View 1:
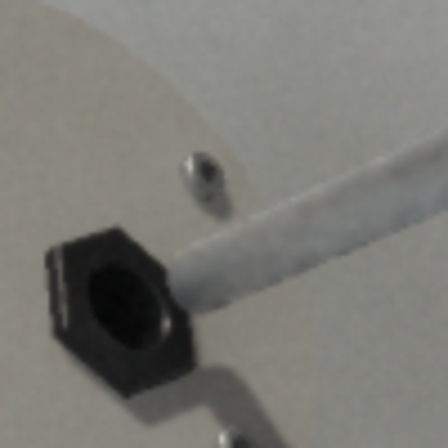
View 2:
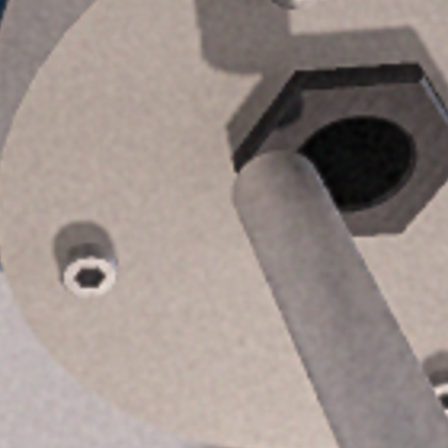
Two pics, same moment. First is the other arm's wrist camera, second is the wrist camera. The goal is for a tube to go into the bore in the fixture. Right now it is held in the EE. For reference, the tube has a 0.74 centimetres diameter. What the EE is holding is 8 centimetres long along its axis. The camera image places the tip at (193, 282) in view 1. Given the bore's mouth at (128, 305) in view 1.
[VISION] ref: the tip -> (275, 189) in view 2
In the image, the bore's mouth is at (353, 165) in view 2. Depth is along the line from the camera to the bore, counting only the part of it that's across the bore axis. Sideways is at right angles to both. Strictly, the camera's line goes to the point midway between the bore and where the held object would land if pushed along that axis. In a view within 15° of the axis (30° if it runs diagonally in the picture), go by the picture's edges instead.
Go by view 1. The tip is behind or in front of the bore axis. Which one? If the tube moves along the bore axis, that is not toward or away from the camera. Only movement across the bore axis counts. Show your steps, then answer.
View 1: tip at (193, 282), bore at (128, 305)
View 2: tip at (275, 189), bore at (353, 165)
Let g be the gap along the axis, d the offset away from view 1's camera, and s the offset downward in view 1
s ≈ 2.2 mm
In view 1 it looks 7.0 mm out along the axis: 0.75 g + 0.66 d = 7.0
In view 2 it looks -6.7 mm across the axis (right is positive): -1.0 d + 0.1 s = -6.7
Solving: g = 3.2 mm, d = 6.9 mm
So: Behind
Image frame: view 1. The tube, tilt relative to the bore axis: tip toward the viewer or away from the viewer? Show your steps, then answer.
If it were straight, the tube would be seen about 50° from end-on
It's seen about 44° from end-on
Its tail end leans 50 - 44 = 6° toward the viewer, so its tip points away from the viewer
So: Away
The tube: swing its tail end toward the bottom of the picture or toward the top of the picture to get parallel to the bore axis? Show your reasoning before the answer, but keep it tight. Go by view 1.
Tip at (193, 282)
30 mm back along its center line: (386, 195)
If it were straight, that would be at (377, 144)
The difference has a component of 46.3 px toward the bottom of the picture
At about 10.06 px/mm, that's 46.3 / 10.06 = 4.6 mm
Its tail end leans asin(4.6 / 30) = 9° that way, so its tip points toward the top of the picture
So: Up
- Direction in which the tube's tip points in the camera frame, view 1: [-0.65, 0.22, 0.73]
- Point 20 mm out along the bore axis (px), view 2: (406, 330)
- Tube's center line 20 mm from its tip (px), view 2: (340, 324)
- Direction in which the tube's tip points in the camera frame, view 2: [-0.08, -0.51, 0.85]
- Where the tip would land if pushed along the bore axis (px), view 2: (268, 164)
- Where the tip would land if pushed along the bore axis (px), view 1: (175, 296)
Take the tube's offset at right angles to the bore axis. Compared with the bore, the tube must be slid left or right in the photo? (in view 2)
Right
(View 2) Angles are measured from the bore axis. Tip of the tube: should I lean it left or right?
Right.
